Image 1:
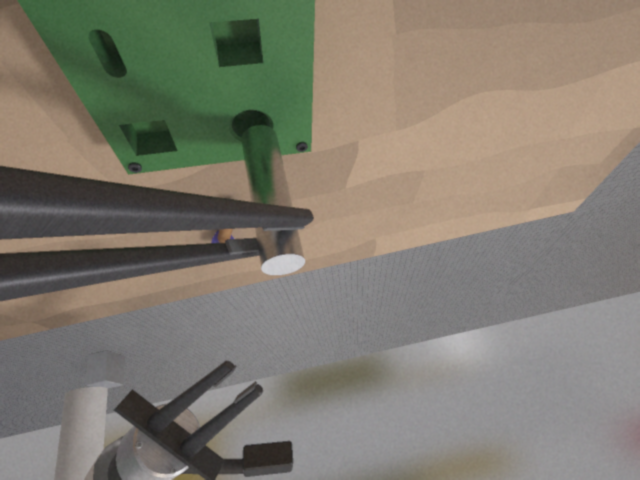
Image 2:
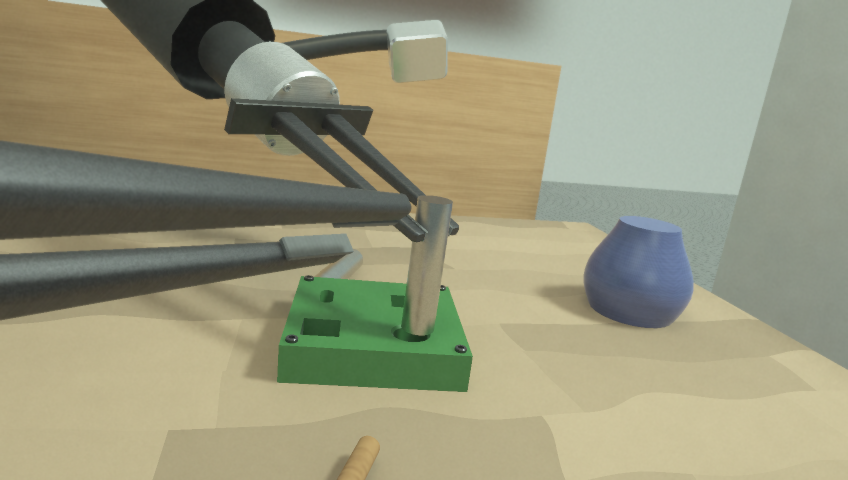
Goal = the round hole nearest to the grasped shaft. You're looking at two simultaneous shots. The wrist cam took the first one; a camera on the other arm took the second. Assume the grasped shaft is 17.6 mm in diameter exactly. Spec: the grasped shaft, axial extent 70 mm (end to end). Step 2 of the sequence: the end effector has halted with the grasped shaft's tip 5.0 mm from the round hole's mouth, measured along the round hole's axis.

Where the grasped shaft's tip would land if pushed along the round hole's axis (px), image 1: [258, 131]
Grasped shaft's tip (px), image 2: [417, 327]
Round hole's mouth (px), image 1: [251, 127]
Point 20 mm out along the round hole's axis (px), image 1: [256, 157]
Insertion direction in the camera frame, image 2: [-0.11, 0.95, 0.28]
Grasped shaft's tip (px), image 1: [259, 139]
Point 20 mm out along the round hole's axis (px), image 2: [414, 298]
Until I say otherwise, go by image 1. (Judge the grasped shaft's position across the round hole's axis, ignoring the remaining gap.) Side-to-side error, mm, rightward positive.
2.9 mm
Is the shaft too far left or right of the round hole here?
right
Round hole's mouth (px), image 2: [410, 332]
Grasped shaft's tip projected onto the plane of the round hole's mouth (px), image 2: [416, 336]
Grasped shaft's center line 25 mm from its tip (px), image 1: [267, 178]
